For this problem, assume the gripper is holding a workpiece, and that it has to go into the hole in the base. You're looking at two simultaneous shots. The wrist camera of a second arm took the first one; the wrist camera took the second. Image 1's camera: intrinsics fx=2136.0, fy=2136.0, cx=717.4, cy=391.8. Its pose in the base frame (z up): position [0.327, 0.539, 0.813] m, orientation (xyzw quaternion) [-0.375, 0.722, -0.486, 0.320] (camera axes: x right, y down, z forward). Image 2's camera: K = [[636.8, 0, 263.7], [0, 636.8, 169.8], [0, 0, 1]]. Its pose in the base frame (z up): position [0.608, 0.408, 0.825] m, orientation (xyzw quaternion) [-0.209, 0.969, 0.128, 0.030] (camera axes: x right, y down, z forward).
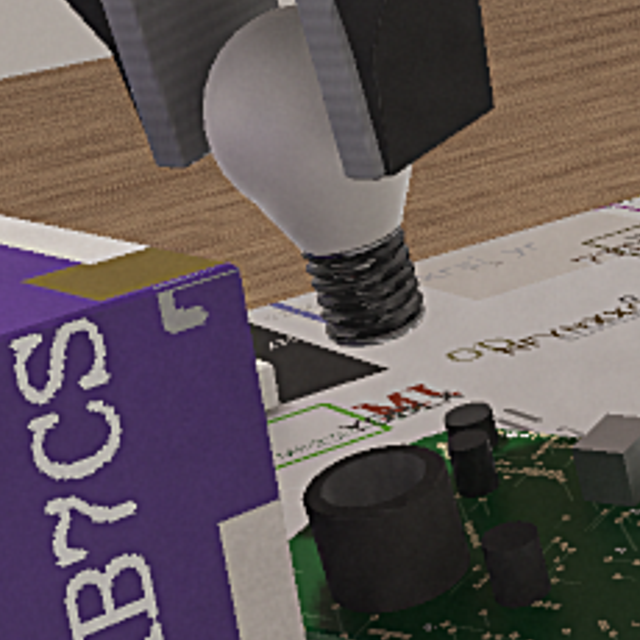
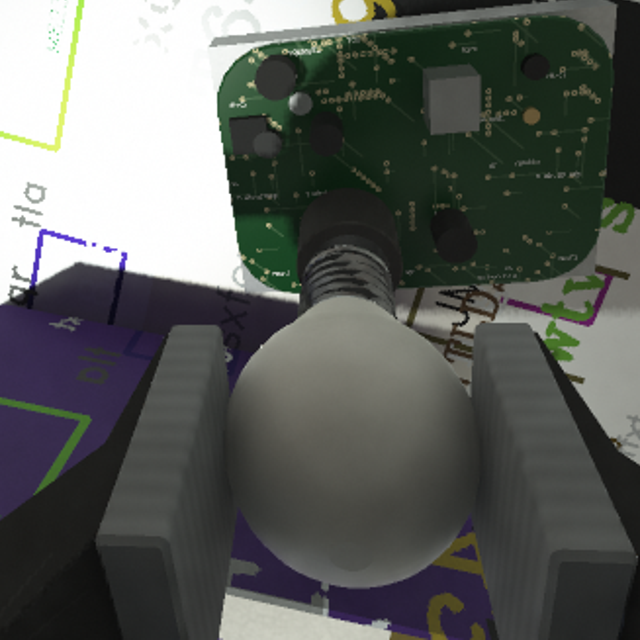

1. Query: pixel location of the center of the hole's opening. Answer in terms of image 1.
[373, 479]
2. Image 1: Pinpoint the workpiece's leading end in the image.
[378, 325]
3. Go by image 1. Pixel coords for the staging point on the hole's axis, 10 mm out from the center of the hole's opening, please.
[355, 414]
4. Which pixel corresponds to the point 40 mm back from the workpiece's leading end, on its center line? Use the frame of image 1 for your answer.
[293, 43]
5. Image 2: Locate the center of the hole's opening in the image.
[349, 269]
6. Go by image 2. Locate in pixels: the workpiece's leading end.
[346, 281]
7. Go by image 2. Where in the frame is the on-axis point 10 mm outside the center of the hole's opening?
[351, 300]
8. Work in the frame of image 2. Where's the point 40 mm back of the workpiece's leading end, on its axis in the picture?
[350, 514]
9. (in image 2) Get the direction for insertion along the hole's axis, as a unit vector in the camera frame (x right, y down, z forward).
[0.09, -0.38, 0.92]
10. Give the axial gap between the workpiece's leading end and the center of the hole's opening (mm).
18.6 mm
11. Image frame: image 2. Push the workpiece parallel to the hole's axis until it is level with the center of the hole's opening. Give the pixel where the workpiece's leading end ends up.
[344, 225]
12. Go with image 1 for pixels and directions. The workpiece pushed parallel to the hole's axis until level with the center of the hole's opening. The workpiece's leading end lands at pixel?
[410, 445]
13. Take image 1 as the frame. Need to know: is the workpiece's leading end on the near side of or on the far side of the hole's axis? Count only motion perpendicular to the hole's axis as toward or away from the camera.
Far side
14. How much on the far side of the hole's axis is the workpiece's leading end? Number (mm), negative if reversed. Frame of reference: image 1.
6.9
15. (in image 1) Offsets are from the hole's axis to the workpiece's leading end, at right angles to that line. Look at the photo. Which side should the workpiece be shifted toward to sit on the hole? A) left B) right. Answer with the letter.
A
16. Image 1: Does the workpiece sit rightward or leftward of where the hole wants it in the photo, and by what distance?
Rightward, 6.0 mm
